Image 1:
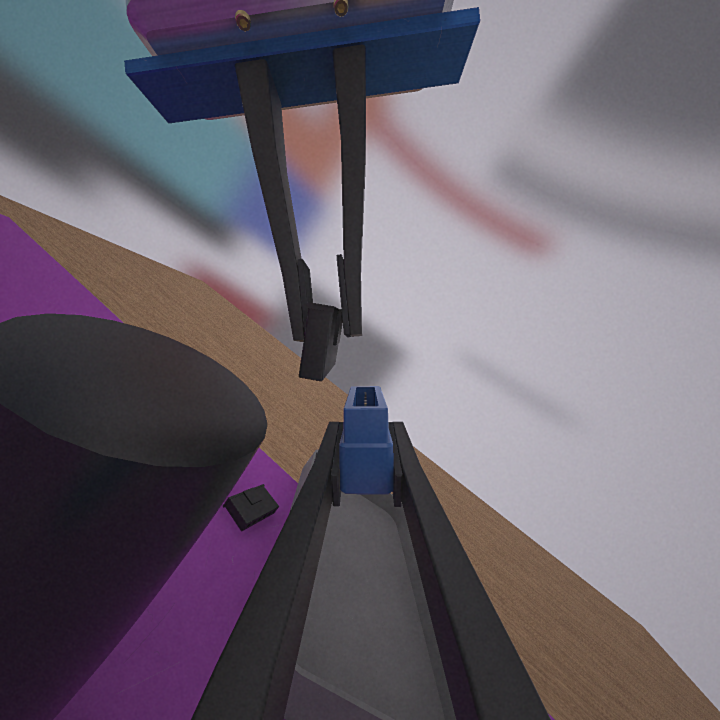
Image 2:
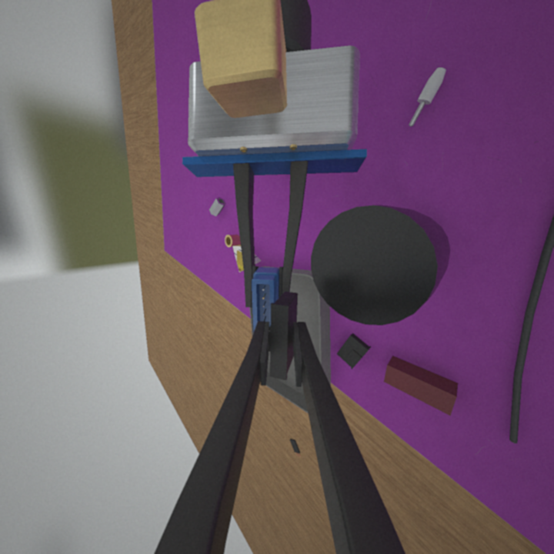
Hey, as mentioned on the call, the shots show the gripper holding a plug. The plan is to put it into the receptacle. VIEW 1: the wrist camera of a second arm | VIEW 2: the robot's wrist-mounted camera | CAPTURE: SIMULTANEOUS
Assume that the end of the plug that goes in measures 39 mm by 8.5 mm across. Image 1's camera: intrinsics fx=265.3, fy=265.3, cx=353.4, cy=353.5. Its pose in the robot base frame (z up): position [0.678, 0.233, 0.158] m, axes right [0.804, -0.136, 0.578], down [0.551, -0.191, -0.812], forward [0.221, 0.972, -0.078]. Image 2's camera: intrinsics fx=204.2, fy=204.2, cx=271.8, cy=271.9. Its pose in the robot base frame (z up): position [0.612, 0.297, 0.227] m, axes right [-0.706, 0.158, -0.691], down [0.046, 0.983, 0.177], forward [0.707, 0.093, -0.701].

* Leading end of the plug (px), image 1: (319, 369)
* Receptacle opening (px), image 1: (365, 395)
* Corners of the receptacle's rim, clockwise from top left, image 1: (356, 387), (374, 387), (378, 406), (352, 406)
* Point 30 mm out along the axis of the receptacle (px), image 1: (364, 321)
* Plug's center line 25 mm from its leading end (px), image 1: (329, 309)
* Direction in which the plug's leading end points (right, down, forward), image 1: [-0.17, 0.98, 0.12]
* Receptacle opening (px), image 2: (263, 311)
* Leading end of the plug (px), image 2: (290, 322)
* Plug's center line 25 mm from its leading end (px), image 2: (278, 342)
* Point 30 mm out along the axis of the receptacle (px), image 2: (253, 336)
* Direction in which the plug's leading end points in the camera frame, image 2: [0.31, -0.19, 0.93]
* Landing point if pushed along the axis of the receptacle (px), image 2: (290, 314)
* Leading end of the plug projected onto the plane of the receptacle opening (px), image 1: (320, 394)
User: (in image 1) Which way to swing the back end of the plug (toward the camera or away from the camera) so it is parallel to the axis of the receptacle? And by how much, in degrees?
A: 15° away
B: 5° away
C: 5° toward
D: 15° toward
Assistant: B
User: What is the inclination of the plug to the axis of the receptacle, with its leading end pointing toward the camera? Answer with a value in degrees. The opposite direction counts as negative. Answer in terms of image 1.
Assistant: -5
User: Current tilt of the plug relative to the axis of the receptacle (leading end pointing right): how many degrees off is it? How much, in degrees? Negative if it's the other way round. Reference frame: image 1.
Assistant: -10
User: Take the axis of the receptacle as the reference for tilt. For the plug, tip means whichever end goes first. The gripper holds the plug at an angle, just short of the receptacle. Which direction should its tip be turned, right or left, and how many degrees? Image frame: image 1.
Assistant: Right, 10 degrees
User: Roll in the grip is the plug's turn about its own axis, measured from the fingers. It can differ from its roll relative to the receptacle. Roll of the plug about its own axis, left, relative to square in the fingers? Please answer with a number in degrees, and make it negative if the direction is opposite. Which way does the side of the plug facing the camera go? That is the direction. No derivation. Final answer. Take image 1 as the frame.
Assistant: 1
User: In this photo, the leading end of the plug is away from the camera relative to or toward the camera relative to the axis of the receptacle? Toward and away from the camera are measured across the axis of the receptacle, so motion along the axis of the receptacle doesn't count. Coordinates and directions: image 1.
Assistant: Away
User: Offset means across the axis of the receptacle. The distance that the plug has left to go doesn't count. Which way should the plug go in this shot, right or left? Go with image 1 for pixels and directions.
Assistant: It should go right.
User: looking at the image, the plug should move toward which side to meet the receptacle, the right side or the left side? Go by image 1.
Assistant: the right side
